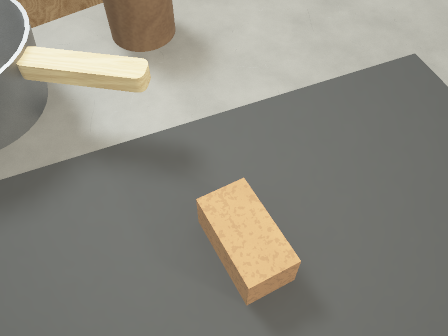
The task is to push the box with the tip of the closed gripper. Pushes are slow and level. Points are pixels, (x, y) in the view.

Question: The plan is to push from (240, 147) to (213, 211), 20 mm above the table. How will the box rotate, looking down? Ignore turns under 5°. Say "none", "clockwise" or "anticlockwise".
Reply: anticlockwise
